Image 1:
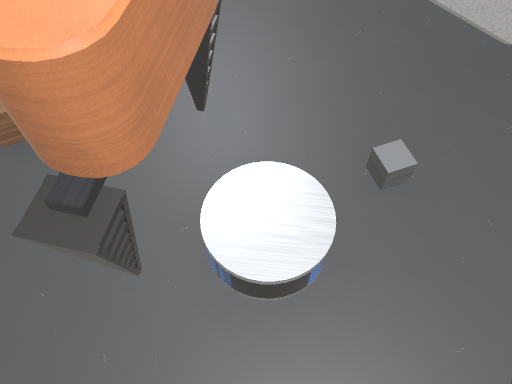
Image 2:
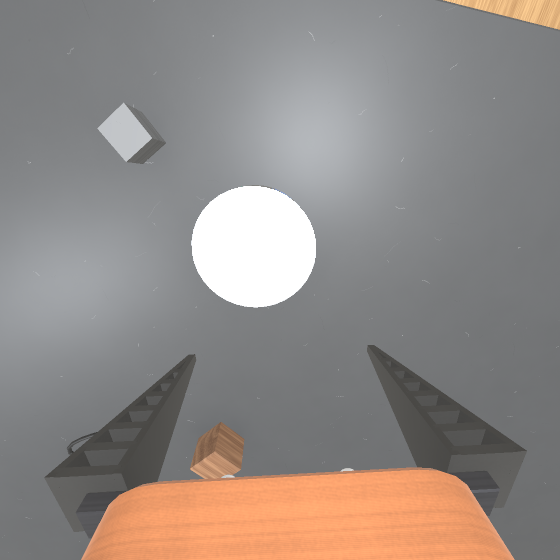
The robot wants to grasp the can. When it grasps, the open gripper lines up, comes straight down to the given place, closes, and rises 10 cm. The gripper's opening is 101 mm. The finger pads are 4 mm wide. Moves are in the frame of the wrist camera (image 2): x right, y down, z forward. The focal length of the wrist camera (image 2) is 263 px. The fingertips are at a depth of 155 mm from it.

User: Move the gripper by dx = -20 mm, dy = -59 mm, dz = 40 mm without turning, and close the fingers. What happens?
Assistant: It's held firmly, and lifts cleanly.

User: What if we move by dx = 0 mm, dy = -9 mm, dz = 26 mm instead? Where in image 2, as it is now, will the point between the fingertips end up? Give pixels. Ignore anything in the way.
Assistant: (281, 329)

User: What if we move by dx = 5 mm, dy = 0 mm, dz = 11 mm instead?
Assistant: (289, 347)

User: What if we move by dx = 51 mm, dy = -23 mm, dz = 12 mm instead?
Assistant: (362, 311)

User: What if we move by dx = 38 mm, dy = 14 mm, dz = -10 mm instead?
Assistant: (350, 382)
